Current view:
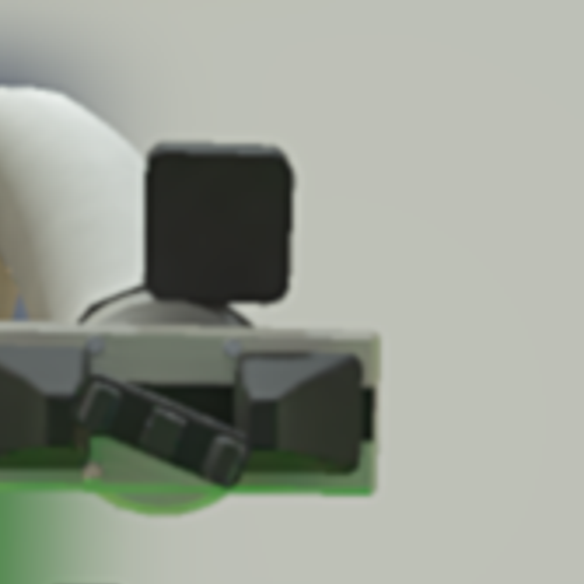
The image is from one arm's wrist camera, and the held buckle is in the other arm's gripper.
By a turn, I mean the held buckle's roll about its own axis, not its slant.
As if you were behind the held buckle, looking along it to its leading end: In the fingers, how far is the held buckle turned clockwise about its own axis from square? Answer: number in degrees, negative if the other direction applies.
-23
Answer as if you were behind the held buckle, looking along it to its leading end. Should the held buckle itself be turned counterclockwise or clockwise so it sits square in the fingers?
Clockwise
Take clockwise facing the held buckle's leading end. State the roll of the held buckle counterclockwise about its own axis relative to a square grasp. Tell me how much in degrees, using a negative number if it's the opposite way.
-23
